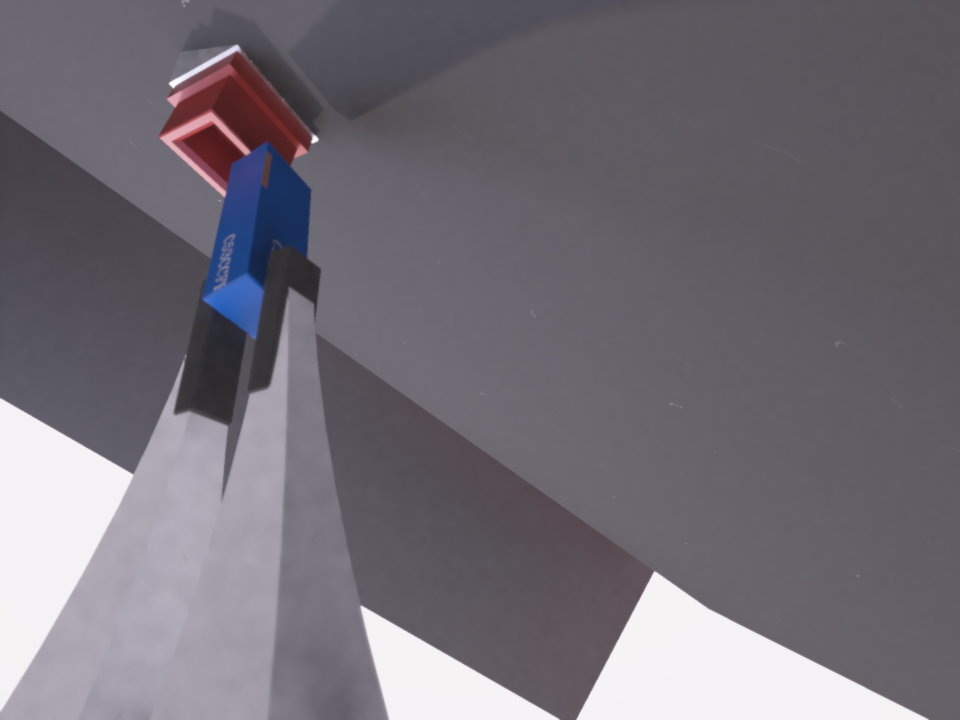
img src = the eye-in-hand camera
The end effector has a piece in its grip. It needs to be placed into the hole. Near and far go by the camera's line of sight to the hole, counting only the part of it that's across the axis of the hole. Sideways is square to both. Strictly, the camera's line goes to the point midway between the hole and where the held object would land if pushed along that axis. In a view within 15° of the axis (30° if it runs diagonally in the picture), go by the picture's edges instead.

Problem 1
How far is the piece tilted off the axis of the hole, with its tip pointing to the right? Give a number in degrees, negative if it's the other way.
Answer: -7

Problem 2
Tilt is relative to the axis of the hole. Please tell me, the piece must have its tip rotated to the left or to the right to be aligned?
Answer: To the right.

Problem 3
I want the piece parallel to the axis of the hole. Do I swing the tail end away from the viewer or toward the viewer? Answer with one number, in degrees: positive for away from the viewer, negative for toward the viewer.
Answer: 16

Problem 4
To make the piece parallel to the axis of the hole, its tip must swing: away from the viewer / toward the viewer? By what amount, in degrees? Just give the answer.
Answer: 16° toward
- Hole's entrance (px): (222, 161)
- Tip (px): (272, 176)
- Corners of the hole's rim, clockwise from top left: (179, 143), (212, 127), (263, 178), (230, 191)
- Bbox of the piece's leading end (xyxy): [232, 140, 311, 209]
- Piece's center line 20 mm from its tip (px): (266, 224)
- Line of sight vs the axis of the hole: 48°
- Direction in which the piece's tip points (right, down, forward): [-0.15, -0.74, 0.65]
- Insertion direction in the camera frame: [0.11, -0.85, 0.52]
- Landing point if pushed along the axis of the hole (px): (277, 166)
